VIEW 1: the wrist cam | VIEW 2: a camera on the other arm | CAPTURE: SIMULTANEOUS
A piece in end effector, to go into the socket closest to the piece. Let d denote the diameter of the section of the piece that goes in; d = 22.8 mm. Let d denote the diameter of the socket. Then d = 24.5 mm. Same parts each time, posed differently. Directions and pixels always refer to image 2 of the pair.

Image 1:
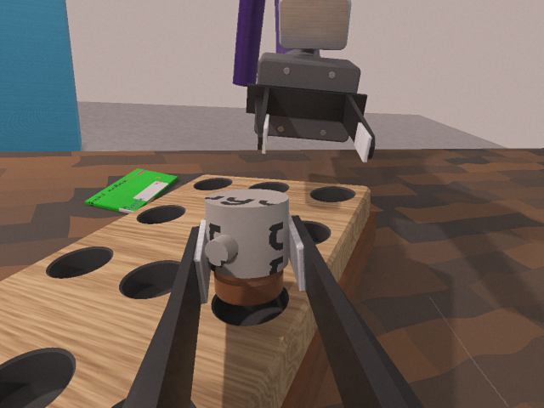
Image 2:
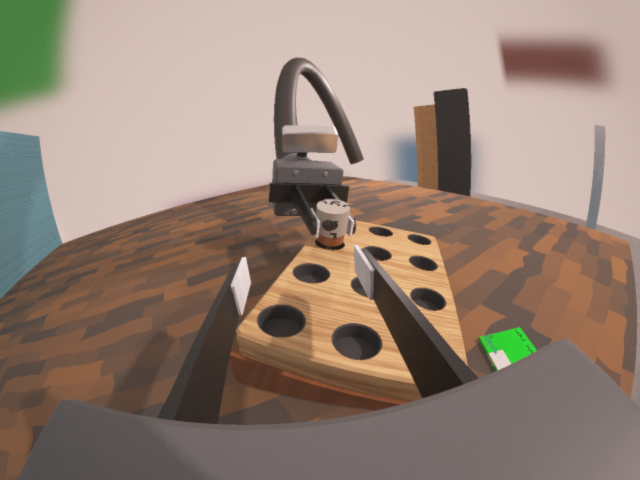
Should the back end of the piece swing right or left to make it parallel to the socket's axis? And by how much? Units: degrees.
right, 2 deg

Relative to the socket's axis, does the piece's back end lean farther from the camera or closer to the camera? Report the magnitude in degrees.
closer, 9 deg
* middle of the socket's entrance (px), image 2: (329, 243)
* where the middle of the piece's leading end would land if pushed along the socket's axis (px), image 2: (330, 243)

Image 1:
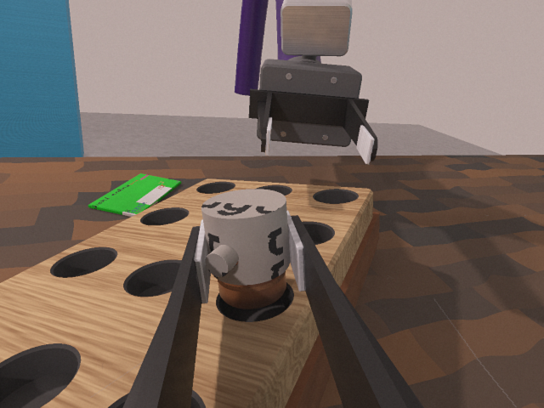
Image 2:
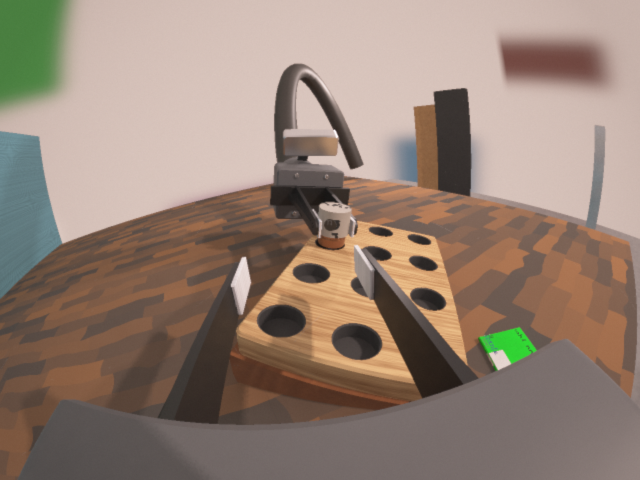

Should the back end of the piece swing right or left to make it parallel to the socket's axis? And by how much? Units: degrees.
0 deg

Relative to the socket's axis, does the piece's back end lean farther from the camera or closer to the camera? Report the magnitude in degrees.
0 deg
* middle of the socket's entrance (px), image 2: (329, 243)
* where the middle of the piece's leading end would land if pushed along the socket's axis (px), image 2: (331, 244)

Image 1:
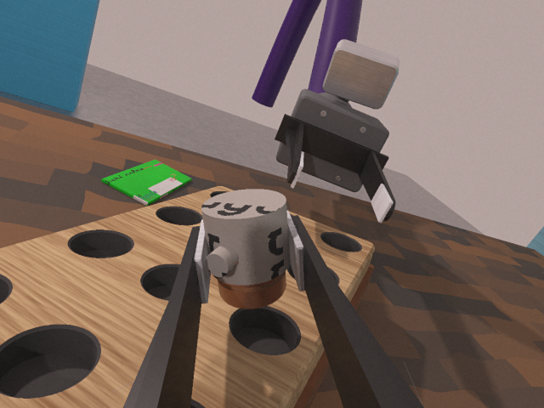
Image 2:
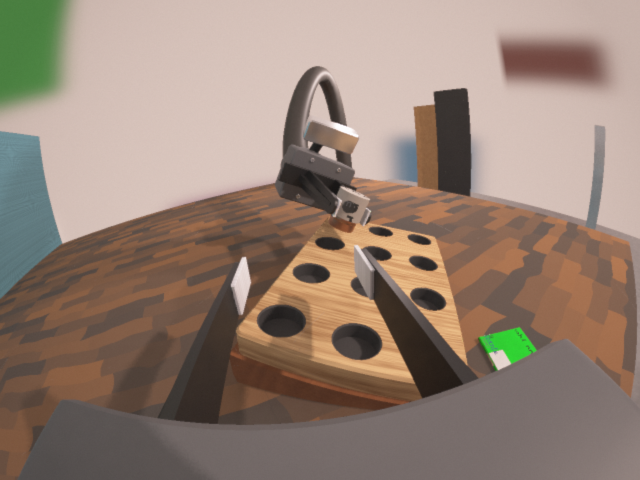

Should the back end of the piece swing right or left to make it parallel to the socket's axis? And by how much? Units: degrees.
left, 16 deg

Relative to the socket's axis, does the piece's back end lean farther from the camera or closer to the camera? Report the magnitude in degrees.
farther, 6 deg
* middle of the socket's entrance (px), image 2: (329, 243)
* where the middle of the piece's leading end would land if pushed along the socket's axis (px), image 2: (338, 242)

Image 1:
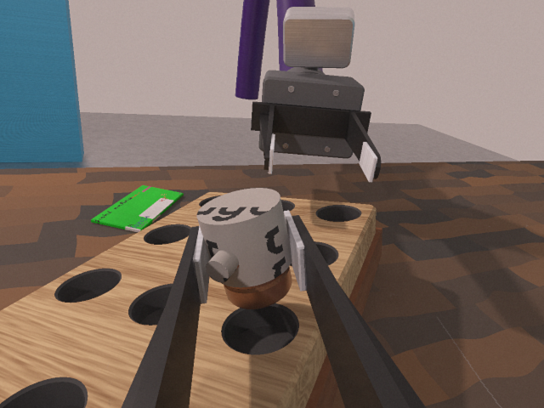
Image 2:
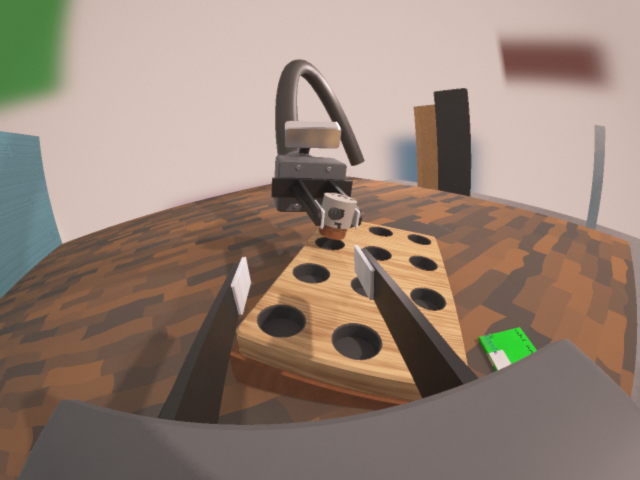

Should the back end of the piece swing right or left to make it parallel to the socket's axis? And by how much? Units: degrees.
left, 7 deg

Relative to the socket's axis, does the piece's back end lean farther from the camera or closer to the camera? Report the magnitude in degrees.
farther, 4 deg
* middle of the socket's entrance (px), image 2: (329, 243)
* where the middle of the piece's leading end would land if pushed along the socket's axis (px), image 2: (330, 246)
